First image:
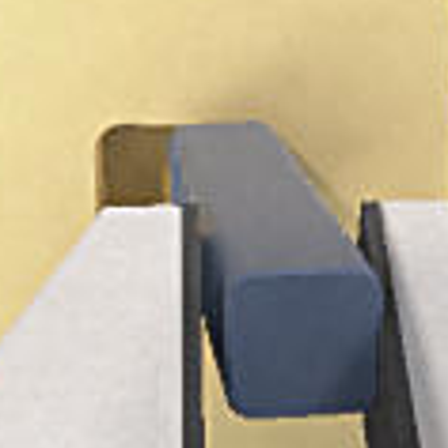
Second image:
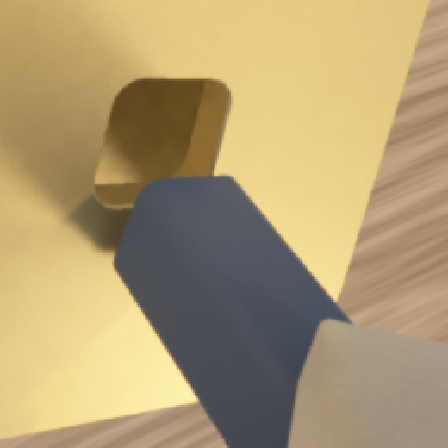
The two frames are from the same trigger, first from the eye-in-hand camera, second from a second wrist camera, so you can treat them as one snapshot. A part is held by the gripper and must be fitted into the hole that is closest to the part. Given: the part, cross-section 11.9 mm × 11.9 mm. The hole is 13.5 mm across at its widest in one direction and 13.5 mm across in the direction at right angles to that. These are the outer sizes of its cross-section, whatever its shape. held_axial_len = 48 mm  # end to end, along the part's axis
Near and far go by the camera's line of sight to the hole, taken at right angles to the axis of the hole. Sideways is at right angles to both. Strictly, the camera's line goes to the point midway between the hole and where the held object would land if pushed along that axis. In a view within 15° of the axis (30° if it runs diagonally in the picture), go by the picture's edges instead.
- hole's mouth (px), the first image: [156, 183]
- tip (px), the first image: [223, 173]
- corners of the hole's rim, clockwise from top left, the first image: [95, 125], [215, 126], [216, 242], [98, 239]
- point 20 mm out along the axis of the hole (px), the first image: [133, 241]
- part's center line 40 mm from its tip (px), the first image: [285, 305]
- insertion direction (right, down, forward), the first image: [0.11, -0.18, 0.98]
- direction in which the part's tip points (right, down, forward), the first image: [-0.08, -0.17, 0.98]
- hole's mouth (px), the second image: [164, 143]
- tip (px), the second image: [173, 221]
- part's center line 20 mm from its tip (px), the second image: [279, 367]
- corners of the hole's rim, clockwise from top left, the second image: [120, 79], [235, 81], [204, 201], [90, 208]
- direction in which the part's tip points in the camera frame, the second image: [-0.50, -0.52, 0.69]
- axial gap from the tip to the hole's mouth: 2.1 mm
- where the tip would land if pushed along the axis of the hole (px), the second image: [163, 211]
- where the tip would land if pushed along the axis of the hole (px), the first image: [224, 168]

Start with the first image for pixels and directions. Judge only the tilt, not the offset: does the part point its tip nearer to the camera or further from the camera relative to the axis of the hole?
further

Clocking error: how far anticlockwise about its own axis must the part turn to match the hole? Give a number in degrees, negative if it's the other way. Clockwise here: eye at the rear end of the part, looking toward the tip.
-1

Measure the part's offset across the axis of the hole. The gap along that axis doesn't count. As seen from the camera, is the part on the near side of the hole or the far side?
near

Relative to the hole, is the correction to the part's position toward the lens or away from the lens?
Away from the lens

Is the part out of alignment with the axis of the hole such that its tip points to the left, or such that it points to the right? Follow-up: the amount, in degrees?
left, 10°

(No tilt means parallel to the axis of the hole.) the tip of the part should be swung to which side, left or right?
right
